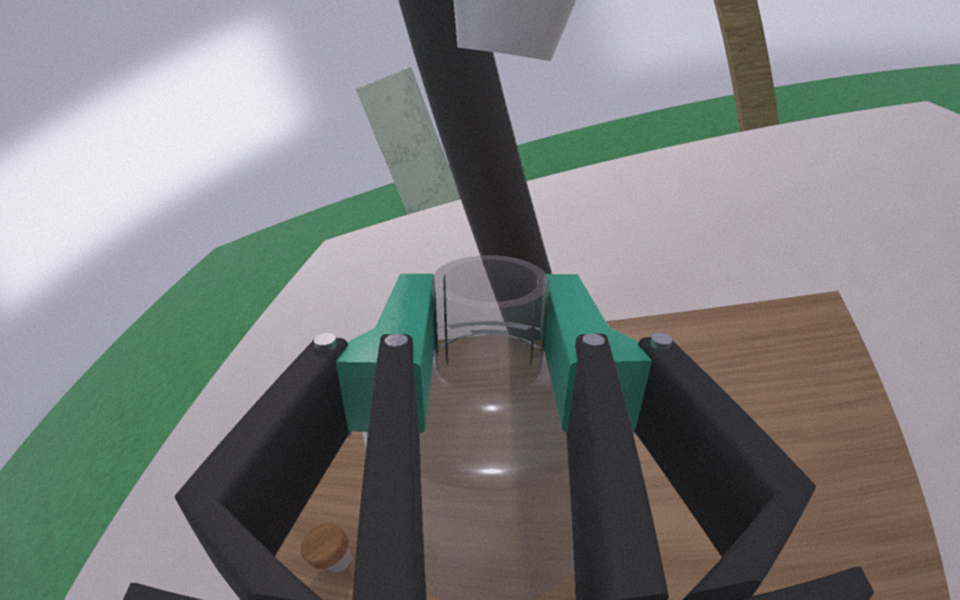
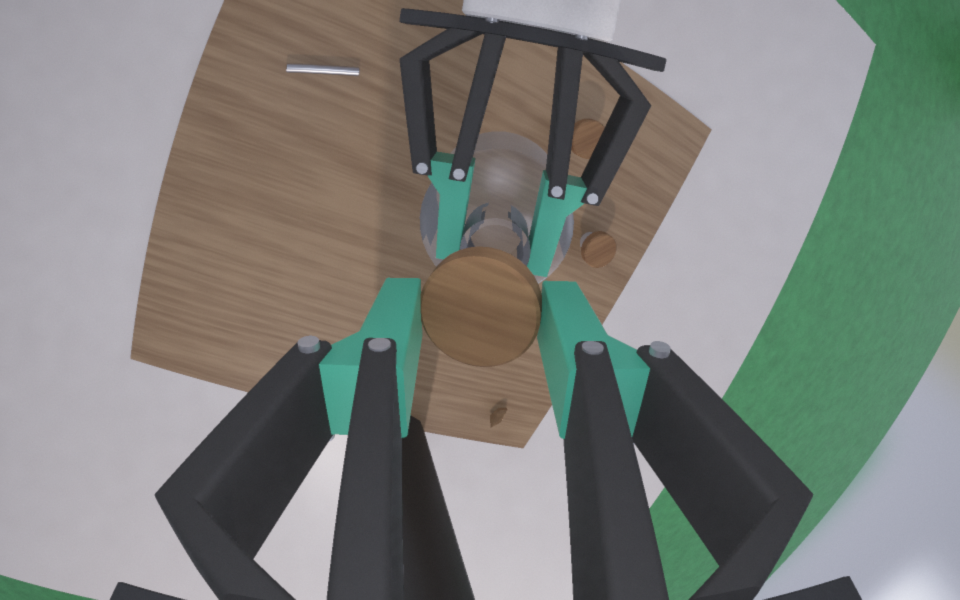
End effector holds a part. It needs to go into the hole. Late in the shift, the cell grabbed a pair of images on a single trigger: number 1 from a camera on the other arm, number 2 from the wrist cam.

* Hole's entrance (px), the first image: (490, 278)
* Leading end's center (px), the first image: (504, 53)
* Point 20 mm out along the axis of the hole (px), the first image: (491, 203)
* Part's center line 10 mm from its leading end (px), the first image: (512, 5)
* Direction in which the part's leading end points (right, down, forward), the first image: [-0.14, 0.87, 0.47]
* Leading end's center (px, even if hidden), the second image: (492, 279)
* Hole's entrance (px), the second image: (495, 251)
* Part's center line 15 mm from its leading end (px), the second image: (484, 299)
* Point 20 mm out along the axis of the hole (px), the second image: (493, 270)
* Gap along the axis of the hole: 55.6 mm
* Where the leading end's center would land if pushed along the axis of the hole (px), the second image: (496, 224)
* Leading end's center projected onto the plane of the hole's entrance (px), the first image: (499, 302)
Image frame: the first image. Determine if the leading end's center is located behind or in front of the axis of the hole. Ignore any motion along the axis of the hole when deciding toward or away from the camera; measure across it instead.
In front
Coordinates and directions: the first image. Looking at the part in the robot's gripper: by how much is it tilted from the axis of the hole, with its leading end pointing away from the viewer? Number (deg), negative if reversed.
-0.4
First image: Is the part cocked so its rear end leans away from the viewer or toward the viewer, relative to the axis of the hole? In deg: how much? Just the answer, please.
0.4° away
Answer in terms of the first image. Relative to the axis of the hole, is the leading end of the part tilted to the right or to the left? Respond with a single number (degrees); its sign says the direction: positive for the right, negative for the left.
-7.7
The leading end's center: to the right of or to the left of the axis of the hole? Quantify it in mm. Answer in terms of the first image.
2.2 mm right
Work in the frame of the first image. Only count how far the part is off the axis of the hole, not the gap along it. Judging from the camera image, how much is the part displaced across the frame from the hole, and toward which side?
2.2 mm toward the right
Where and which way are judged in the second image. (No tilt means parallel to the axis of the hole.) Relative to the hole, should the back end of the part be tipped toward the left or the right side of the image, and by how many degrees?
Toward the right side, 7.6 degrees
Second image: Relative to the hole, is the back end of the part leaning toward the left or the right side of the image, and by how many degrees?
Toward the left side, 7.6 degrees
